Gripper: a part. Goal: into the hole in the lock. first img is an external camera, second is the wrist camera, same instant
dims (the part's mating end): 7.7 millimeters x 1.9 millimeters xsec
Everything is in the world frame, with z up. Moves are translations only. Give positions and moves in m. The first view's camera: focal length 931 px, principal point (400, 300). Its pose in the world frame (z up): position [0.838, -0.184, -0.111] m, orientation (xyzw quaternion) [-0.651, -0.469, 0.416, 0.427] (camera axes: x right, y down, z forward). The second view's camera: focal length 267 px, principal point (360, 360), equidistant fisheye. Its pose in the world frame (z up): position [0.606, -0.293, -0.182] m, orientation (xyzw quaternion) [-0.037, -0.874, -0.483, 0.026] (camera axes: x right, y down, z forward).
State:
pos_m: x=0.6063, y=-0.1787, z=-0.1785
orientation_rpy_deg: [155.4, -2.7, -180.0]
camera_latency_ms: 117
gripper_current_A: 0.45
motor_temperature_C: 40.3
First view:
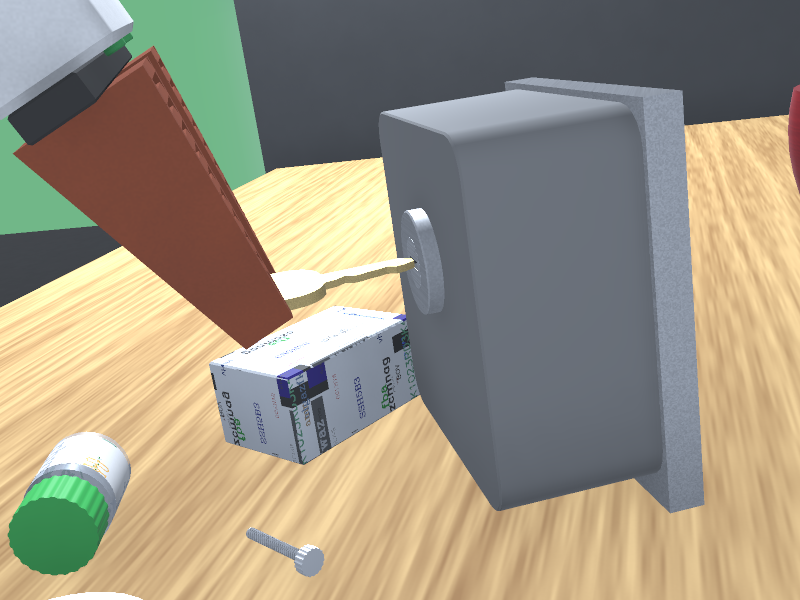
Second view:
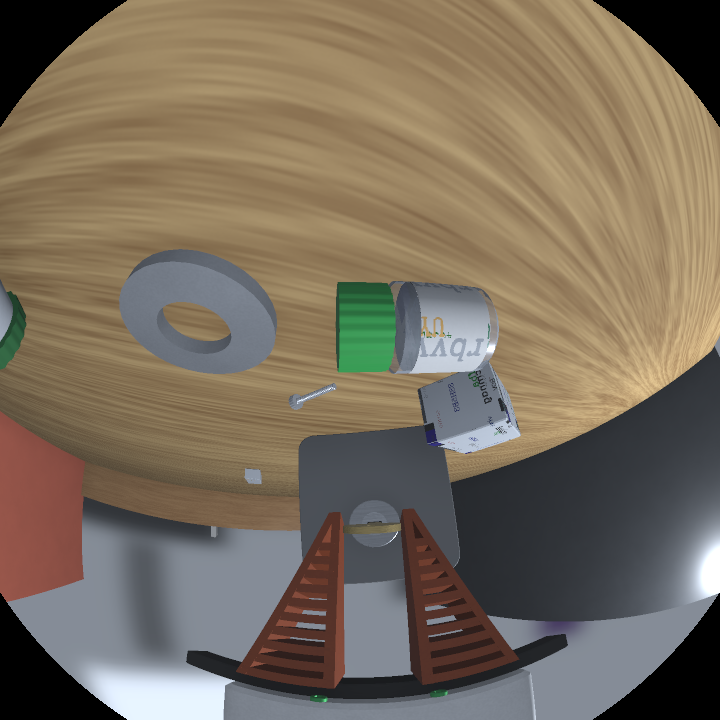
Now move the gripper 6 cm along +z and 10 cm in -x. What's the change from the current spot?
x=-0.1000, y=0.0000, z=0.0600
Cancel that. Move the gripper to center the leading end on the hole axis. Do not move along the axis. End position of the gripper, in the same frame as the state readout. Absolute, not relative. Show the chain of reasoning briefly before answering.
Now at x=0.6063, y=-0.1787, z=-0.1785
Move by x=-0.0001, y=0.0000, z=-0.0001
x: 0.6063 - 0.0001 = 0.6062
y: -0.1787 + 0.0000 = -0.1787
z: -0.1785 - 0.0001 = -0.1786
Answer: x=0.6062, y=-0.1787, z=-0.1786
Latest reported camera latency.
117 ms
